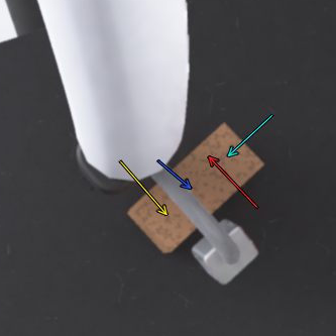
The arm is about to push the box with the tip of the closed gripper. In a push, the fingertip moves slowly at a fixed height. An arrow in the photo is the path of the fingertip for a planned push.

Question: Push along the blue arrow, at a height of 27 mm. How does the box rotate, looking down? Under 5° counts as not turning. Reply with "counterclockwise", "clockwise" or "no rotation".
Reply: no rotation
